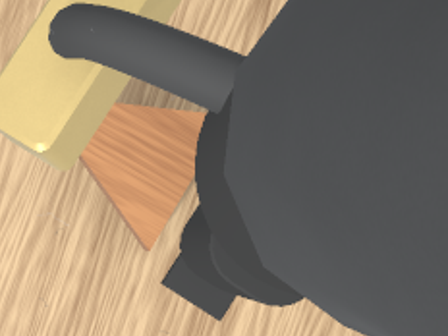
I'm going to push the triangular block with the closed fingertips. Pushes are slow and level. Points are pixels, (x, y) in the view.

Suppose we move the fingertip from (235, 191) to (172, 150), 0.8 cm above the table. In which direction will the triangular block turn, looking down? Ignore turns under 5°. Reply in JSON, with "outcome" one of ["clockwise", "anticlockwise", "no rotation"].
{"outcome": "anticlockwise"}
